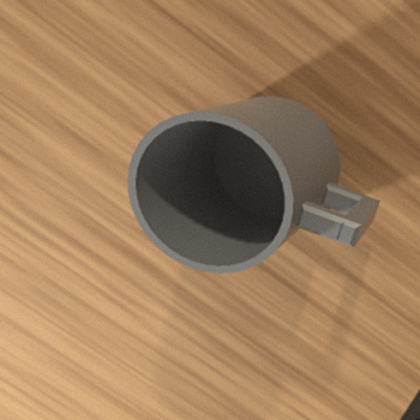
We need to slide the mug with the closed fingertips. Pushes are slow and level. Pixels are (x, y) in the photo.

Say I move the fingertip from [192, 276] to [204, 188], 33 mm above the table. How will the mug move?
It slides, and turns clockwise by about 15° (seen from above).
